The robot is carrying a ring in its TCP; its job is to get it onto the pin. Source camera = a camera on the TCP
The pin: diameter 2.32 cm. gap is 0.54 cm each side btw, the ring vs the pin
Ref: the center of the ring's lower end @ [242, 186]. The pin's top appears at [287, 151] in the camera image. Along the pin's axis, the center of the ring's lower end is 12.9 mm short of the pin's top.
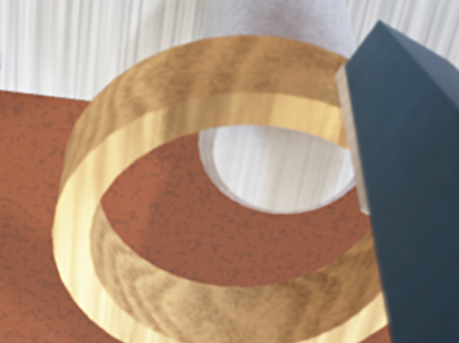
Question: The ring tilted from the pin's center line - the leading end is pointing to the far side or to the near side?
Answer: near side
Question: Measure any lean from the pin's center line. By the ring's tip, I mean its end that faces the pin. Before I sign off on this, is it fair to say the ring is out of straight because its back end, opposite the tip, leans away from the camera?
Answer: Yes
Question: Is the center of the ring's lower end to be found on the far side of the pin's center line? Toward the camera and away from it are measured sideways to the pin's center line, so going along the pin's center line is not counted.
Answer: no
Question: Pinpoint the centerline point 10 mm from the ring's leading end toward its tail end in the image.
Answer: [245, 246]
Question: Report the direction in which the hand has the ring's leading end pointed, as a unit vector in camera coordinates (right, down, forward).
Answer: [-0.02, -0.66, 0.75]
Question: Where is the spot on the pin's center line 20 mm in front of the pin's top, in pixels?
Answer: [297, 247]
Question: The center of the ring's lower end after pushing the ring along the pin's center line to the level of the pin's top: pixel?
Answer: [241, 128]
